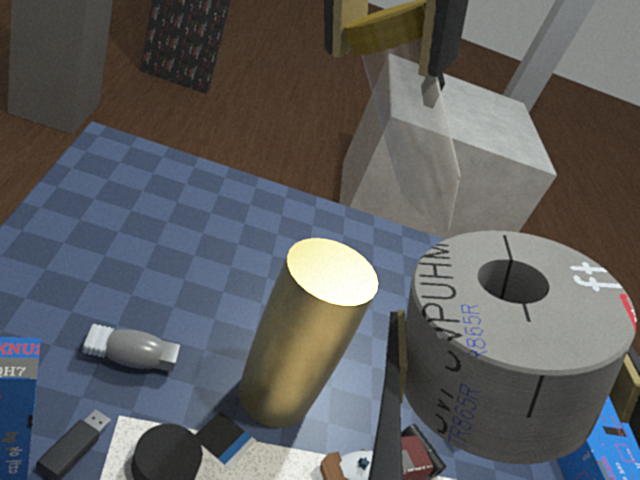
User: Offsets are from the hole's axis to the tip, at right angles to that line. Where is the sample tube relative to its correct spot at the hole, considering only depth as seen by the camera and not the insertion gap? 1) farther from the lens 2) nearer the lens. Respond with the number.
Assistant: 1
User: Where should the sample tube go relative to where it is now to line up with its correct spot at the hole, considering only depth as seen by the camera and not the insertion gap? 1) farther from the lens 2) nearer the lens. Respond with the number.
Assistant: 2
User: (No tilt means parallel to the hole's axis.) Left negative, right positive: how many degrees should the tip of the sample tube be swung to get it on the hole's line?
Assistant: -21.3°
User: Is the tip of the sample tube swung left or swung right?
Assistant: It's swung right.
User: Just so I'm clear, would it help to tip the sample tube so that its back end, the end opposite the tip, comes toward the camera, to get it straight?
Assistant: Yes
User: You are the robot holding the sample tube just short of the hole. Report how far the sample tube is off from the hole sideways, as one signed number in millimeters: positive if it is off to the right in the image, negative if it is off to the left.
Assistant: -21.9 mm
